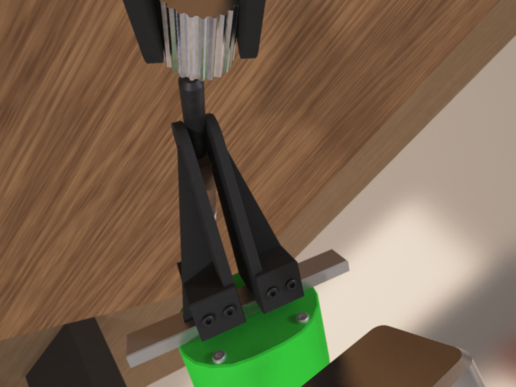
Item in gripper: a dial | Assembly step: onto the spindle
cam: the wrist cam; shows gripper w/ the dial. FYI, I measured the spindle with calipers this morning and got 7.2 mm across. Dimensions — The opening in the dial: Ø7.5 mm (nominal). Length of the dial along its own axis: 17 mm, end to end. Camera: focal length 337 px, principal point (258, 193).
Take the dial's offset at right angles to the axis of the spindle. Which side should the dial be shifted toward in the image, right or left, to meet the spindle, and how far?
Left, 2.4 mm

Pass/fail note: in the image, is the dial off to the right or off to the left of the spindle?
Off to the right

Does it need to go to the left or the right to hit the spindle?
left

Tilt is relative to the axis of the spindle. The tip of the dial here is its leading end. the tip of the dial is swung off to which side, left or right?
left
